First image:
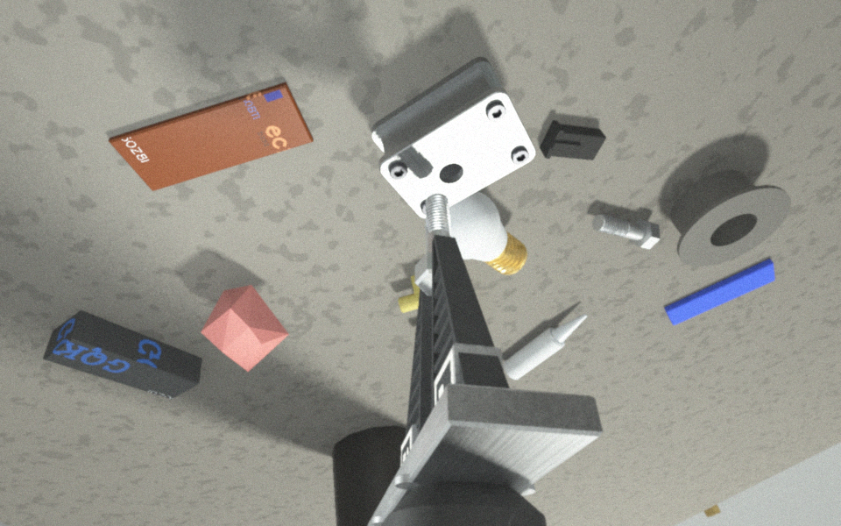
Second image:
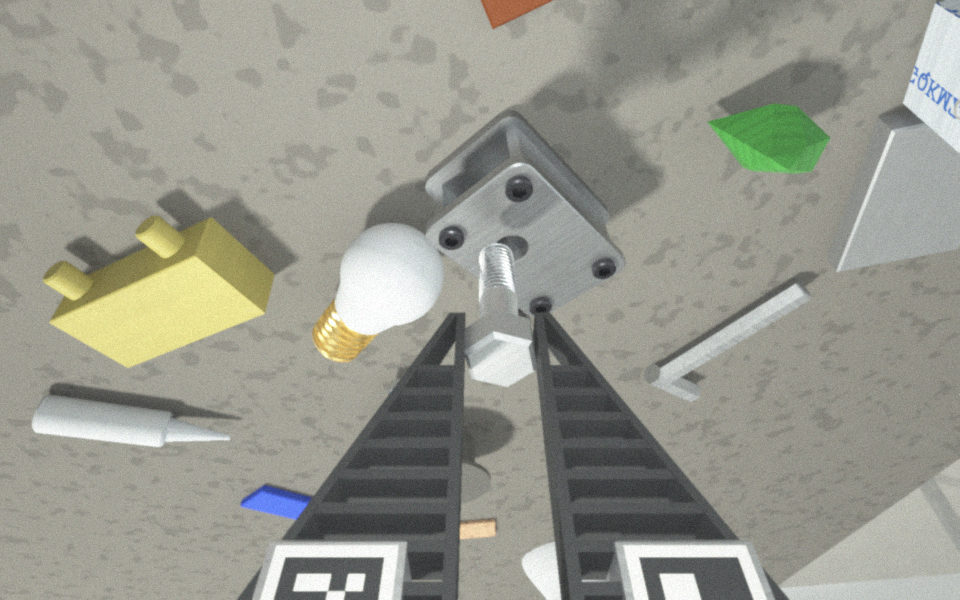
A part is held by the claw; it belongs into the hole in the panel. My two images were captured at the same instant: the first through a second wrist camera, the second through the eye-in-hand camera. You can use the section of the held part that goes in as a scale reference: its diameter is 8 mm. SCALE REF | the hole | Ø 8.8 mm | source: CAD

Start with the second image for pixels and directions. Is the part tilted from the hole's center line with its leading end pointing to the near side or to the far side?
Far side
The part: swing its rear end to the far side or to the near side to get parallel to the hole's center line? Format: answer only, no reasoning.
Far side
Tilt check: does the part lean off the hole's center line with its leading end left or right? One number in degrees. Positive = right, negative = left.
3
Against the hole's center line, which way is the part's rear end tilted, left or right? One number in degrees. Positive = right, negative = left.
-3
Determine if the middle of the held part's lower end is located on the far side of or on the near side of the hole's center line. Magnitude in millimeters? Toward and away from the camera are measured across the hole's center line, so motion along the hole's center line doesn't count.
6.5 mm to the near side
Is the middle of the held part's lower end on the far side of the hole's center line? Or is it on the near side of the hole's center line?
Near side
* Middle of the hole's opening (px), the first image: [451, 173]
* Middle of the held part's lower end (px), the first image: [437, 200]
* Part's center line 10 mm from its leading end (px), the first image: [437, 222]
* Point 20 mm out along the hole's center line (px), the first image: [465, 213]
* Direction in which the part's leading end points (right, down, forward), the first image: [0.00, -0.78, 0.63]
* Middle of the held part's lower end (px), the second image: [496, 256]
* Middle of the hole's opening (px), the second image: [511, 248]
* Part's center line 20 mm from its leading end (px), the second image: [498, 312]
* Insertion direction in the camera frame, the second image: [-0.07, -0.75, 0.66]
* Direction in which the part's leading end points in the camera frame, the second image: [0.00, -0.62, 0.78]
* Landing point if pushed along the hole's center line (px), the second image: [493, 231]
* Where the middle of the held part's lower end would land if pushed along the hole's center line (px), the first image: [431, 183]
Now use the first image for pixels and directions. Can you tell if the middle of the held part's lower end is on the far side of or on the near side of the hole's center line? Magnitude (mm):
1.4 mm to the far side
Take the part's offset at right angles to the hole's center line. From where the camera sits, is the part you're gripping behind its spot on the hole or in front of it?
Behind
